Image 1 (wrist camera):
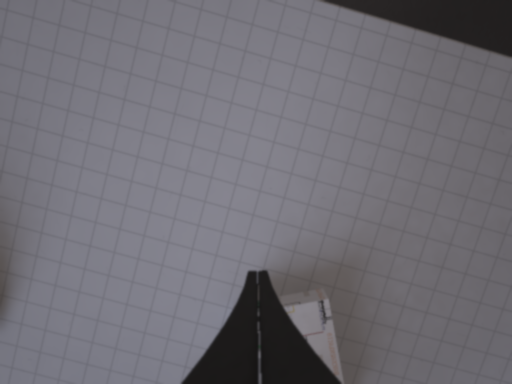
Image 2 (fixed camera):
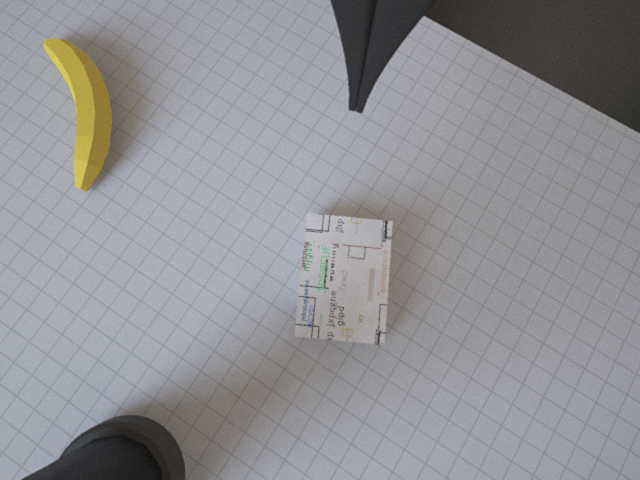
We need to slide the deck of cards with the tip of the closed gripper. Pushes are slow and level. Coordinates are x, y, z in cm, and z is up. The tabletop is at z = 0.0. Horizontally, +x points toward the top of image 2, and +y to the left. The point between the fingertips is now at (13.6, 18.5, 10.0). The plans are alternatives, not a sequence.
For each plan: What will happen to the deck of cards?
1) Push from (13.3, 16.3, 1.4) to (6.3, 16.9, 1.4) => It slides, and turns clockwise by about 10° (seen from above).
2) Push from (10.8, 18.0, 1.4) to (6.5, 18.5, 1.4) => It slides along with almost no turn.
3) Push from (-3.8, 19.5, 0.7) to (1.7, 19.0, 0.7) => It slides along with almost no turn.
